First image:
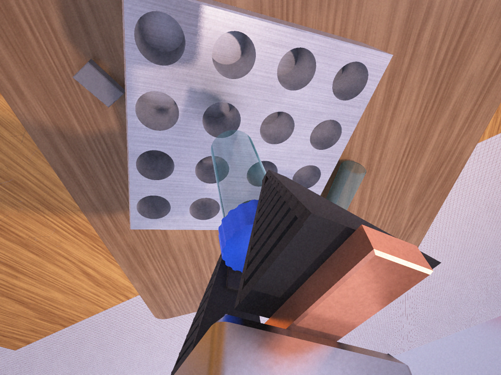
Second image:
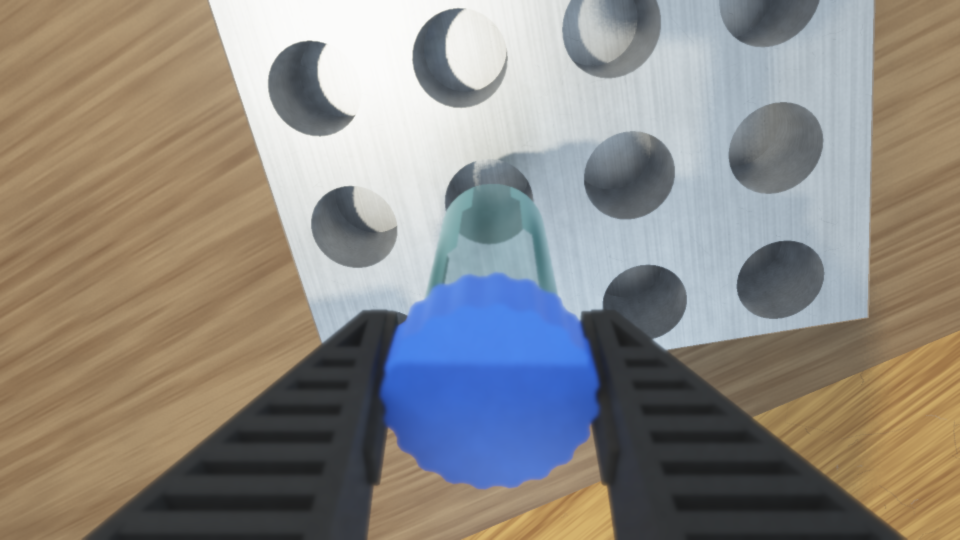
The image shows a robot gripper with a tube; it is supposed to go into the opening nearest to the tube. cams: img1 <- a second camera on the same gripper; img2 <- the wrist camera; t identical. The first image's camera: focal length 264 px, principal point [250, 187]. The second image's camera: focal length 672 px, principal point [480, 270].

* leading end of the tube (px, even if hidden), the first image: [232, 148]
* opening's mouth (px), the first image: [221, 120]
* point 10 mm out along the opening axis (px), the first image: [223, 127]
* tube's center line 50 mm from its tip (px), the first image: [250, 206]
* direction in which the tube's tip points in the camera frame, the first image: [-0.21, -0.63, 0.75]
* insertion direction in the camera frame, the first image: [-0.21, -0.63, 0.75]
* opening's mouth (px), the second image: [489, 202]
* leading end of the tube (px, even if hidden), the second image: [492, 232]
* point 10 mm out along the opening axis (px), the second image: [488, 213]
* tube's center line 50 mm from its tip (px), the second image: [491, 327]
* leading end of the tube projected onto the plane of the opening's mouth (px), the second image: [493, 194]
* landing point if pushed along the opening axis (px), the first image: [224, 123]
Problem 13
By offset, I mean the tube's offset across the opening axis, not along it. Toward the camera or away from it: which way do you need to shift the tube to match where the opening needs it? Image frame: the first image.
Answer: Toward
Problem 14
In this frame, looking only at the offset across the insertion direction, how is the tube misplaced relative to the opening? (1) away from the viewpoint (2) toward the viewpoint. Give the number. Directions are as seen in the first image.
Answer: 1
